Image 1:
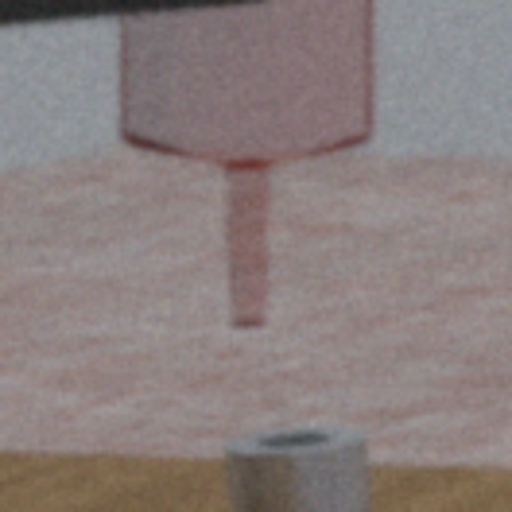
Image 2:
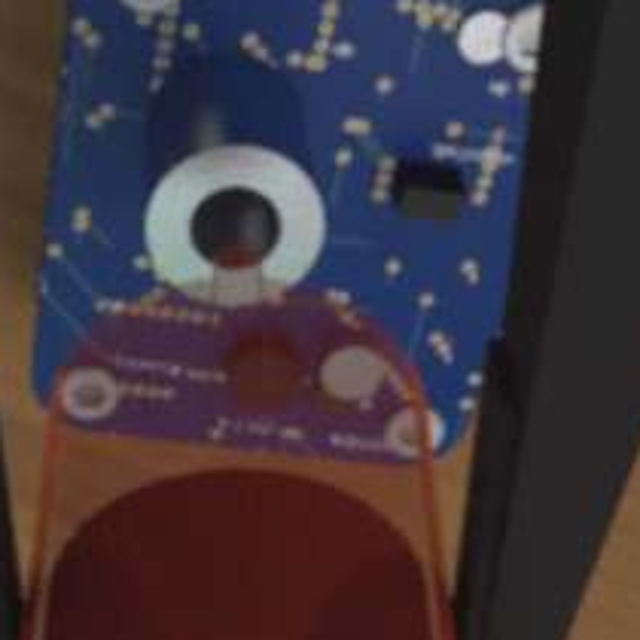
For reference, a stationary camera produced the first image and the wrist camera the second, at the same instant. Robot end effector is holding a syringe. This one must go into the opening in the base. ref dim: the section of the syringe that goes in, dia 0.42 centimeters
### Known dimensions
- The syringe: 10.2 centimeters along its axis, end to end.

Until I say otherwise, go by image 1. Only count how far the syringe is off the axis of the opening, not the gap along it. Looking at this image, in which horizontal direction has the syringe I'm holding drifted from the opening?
To the left.
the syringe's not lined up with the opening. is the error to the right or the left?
to the left
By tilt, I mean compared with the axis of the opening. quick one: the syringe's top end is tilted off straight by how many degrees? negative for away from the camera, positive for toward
+3°
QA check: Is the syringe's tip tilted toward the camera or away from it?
The tip is tilted 3° away from the camera.
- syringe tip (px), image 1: (248, 324)
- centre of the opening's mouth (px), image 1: (295, 440)
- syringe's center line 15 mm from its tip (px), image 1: (247, 167)
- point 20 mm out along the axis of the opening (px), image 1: (280, 230)
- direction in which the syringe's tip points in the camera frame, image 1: [-0.01, 0.99, 0.14]
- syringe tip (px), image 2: (237, 265)
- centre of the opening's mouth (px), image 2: (235, 228)
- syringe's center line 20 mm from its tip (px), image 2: (237, 455)
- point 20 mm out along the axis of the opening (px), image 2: (249, 379)
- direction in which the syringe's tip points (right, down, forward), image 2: [0.00, -0.74, 0.67]
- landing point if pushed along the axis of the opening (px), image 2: (230, 185)
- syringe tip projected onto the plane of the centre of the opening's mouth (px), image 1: (256, 443)
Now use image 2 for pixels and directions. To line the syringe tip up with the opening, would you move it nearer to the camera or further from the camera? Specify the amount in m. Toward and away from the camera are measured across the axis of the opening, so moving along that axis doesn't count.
0.0036 m further
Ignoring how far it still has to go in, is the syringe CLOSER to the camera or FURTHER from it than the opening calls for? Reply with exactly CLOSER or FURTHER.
CLOSER
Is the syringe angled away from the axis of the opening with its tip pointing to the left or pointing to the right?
right
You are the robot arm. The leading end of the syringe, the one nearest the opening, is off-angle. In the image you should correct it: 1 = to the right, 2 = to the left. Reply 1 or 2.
2
